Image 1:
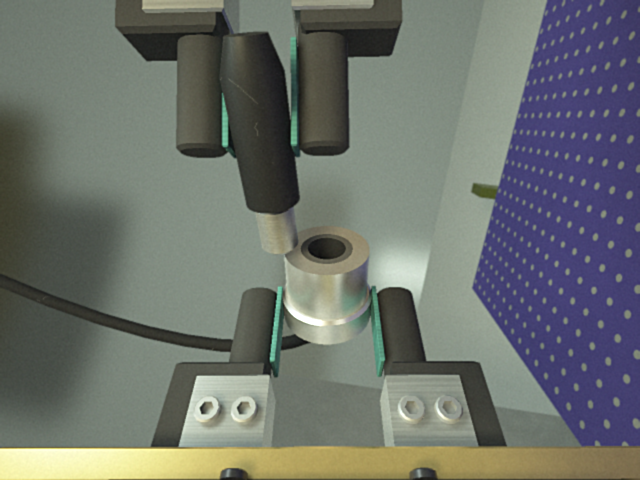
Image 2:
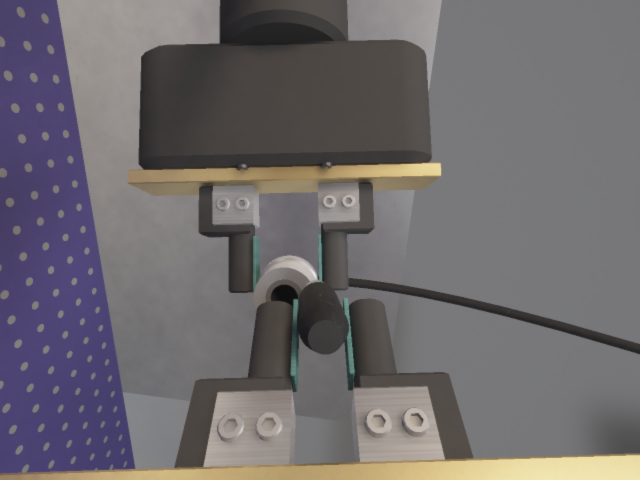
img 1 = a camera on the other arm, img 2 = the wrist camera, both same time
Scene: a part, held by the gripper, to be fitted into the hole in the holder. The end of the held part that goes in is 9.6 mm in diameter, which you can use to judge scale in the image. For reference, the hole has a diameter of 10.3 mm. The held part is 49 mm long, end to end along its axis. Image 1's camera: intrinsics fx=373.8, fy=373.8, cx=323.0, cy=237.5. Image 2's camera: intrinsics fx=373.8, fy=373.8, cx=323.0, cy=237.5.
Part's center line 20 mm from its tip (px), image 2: [319, 305]
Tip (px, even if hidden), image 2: [316, 292]
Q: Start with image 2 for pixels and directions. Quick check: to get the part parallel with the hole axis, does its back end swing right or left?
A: Left
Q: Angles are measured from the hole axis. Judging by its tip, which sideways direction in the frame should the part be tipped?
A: Right
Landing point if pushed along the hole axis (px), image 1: [281, 253]
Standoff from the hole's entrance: 2 mm
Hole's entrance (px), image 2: [284, 297]
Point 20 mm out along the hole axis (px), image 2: [278, 312]
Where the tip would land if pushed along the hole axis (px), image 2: [316, 290]
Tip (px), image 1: [280, 247]
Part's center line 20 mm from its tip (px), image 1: [269, 177]
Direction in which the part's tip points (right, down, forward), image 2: [-0.07, -0.07, 0.99]
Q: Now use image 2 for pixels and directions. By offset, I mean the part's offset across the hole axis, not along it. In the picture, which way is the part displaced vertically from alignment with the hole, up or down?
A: Up
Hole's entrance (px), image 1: [326, 248]
